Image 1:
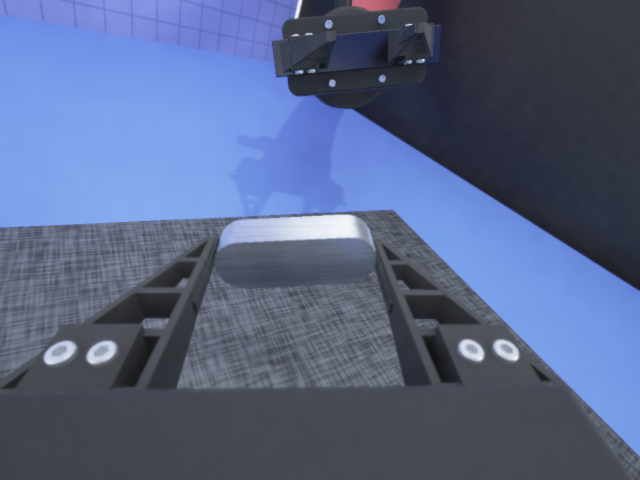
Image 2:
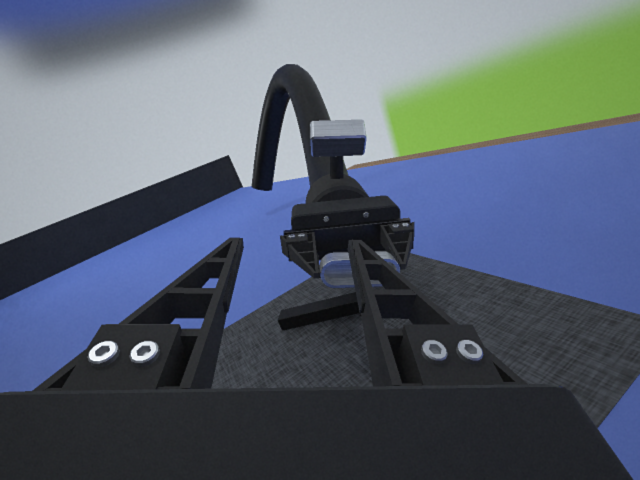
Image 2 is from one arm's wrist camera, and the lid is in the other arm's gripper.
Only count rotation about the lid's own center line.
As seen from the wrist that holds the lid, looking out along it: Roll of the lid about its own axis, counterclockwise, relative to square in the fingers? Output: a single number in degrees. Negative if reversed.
+5

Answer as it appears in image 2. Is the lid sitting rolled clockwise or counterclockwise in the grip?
clockwise

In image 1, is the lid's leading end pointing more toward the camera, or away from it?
away

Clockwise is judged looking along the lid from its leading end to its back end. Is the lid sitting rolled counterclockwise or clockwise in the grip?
clockwise
